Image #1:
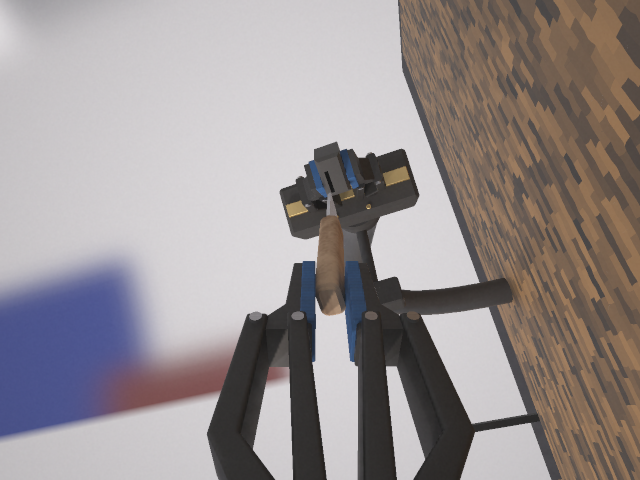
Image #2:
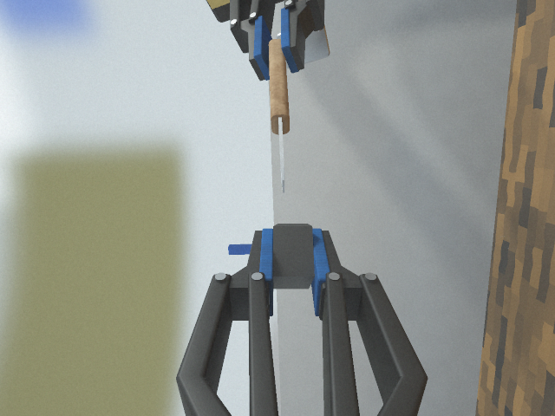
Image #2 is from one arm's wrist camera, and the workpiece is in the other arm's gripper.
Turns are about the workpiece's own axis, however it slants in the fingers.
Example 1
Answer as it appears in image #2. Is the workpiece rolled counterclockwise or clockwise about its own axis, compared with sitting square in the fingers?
Clockwise
